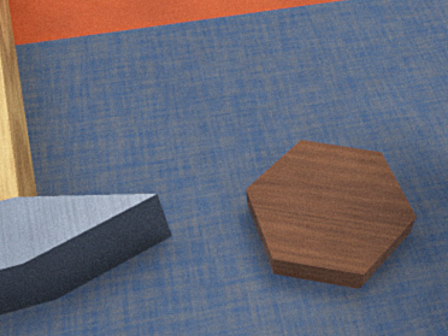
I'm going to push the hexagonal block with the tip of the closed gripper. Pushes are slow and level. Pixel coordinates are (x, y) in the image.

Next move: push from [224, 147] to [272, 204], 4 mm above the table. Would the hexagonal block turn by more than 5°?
Yes.
